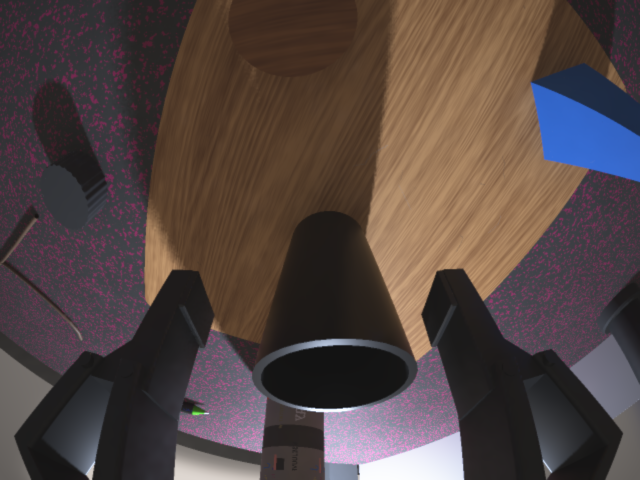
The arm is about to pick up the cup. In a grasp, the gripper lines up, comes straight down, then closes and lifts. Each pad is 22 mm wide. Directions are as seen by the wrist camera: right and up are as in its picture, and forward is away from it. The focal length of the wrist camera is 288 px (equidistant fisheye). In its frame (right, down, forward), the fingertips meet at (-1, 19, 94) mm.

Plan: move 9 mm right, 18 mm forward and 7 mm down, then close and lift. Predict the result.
It's held firmly, and lifts cleanly.

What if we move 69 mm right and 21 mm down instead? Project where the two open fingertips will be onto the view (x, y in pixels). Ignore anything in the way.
(404, 352) and (556, 327)

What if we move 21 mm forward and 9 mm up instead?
(225, 264) and (410, 263)

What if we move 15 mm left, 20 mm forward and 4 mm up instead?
(192, 275) and (375, 277)

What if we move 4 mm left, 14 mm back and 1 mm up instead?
(179, 298) and (433, 298)
